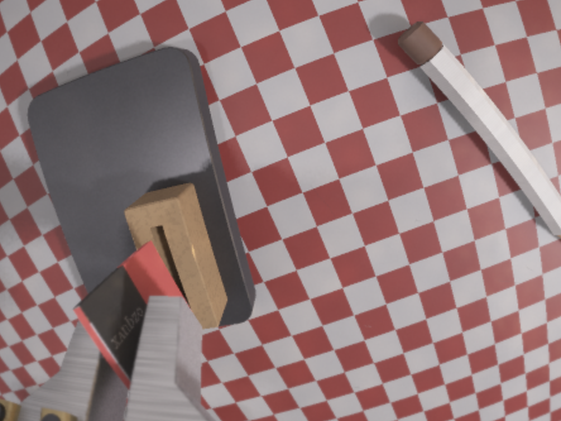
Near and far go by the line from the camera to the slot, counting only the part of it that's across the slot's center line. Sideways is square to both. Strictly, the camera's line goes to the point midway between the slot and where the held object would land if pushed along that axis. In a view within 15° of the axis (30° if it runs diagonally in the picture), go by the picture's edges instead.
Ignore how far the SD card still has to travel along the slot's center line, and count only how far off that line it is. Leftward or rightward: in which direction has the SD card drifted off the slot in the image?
Rightward
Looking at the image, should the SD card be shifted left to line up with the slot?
Yes
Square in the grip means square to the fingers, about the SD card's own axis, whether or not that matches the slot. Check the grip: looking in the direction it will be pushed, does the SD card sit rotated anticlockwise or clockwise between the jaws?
It sits rotated anticlockwise between the jaws.
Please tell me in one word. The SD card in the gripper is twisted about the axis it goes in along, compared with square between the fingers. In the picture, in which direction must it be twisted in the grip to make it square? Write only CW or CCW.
CW
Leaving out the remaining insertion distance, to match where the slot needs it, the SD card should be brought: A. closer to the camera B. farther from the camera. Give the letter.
B
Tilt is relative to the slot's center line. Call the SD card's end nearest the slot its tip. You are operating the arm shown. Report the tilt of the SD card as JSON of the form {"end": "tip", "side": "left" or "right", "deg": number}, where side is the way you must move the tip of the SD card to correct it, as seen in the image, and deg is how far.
{"end": "tip", "side": "left", "deg": 4}
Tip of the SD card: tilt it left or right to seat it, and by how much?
Left by 4°
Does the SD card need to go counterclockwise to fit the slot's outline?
No
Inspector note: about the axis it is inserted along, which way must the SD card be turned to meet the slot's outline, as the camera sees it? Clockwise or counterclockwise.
clockwise
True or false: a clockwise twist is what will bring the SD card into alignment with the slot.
True
